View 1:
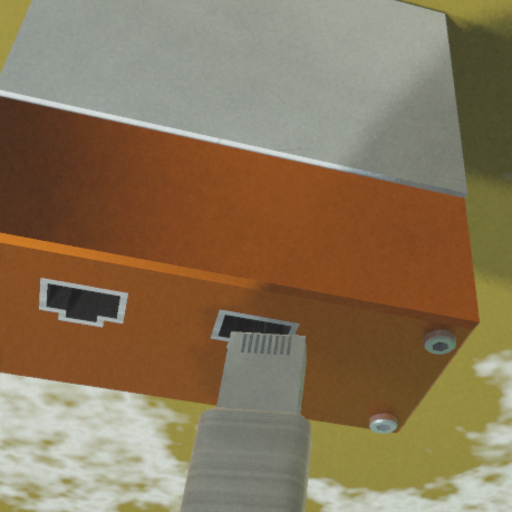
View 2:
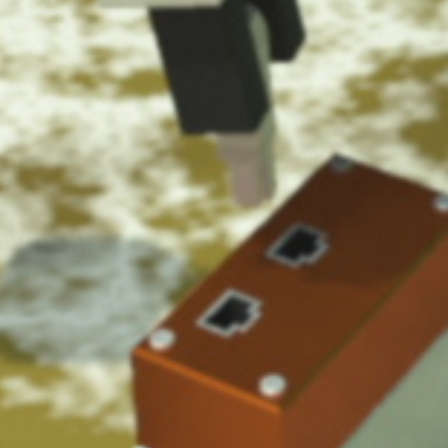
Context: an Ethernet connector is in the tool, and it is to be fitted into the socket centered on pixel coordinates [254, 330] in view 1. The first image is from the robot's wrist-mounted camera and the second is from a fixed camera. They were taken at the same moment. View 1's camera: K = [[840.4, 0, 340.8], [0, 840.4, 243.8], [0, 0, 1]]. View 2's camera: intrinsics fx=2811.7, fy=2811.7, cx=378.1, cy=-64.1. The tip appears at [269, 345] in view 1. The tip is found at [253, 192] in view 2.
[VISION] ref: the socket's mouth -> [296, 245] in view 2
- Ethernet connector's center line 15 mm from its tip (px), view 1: [256, 429]
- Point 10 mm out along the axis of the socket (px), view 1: [250, 379]
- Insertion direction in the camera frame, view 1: [0.01, -0.76, 0.65]
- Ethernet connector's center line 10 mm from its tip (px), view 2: [249, 160]
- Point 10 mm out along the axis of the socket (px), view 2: [295, 212]
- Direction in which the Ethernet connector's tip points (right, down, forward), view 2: [0.06, 0.81, 0.58]
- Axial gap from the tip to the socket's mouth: 11 mm
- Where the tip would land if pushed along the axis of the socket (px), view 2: [254, 227]
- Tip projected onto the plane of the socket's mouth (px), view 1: [273, 290]

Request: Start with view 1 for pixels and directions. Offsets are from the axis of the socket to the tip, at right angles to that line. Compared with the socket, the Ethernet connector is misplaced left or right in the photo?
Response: Right

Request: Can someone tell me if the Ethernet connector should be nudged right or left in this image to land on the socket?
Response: It should be nudged left.

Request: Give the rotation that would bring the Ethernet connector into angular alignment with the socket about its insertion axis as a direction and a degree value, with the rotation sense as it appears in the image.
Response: clockwise 16.3 deg

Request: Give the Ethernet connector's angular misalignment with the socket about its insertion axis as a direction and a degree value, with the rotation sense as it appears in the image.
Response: anticlockwise 16.3 deg

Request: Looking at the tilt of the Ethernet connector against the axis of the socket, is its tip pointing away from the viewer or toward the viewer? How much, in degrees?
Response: Away, 1.8 deg

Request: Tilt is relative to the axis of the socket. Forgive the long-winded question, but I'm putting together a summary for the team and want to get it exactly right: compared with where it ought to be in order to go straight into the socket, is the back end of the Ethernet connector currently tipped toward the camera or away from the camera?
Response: Toward

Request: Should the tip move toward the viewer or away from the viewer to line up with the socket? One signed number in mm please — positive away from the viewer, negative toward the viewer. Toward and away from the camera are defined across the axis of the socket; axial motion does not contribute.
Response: 12

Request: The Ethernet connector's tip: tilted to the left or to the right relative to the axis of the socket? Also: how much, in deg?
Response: Right, 3.6 deg

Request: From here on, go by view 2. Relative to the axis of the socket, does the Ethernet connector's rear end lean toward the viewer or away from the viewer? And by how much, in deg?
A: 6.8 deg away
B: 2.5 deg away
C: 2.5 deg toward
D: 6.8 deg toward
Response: C

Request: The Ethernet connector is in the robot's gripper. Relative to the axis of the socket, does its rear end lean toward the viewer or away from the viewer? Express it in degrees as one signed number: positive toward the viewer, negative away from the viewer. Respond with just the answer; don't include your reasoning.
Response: 2.5
